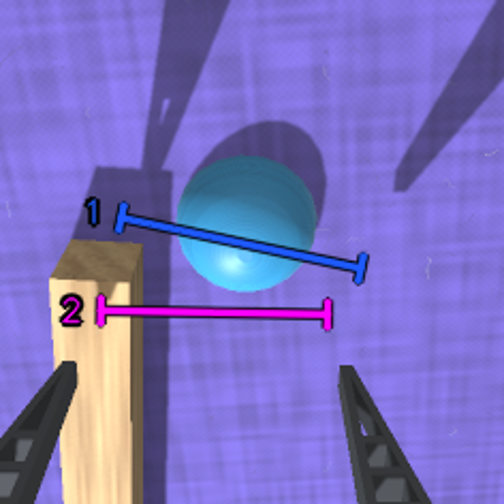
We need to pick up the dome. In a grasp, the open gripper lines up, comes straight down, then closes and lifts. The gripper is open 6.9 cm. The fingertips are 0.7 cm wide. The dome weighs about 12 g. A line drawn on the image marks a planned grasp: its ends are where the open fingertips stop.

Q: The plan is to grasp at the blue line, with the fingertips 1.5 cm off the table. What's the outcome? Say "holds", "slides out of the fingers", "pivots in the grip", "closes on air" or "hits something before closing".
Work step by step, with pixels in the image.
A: Open fingertips: (121, 217) and (360, 268)
Way in: clear.
The fingers overlap it by 0.6 cm from their tips.
They meet a corner or a slope.
That's too steep for friction to hold.
Answer: slides out of the fingers
